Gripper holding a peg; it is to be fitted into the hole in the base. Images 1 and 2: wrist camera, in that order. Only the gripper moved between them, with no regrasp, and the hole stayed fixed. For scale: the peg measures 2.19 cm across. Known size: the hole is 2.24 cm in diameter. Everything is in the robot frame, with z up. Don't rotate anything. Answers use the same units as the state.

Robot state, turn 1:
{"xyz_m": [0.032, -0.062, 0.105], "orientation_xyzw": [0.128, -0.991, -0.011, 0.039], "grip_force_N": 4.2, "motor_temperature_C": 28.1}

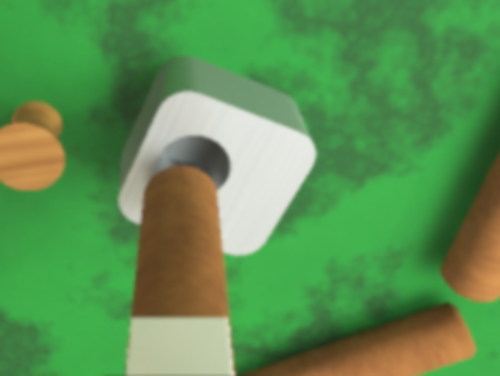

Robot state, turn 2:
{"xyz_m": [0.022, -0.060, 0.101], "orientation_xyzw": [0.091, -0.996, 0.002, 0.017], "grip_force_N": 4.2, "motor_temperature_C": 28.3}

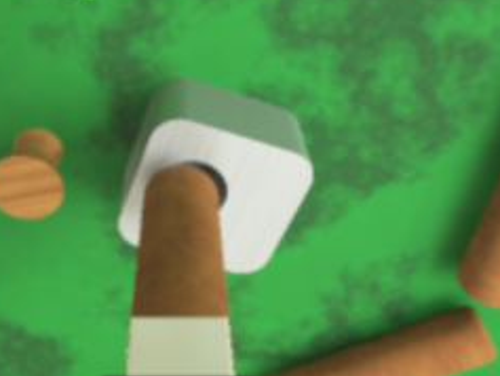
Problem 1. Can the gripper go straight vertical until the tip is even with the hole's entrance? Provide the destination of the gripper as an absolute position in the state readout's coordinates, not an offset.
[0.022, -0.060, 0.099]

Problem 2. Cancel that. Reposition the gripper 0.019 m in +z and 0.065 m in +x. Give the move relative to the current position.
[0.065, 0.000, 0.019]

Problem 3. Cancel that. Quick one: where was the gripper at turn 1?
[0.032, -0.062, 0.105]
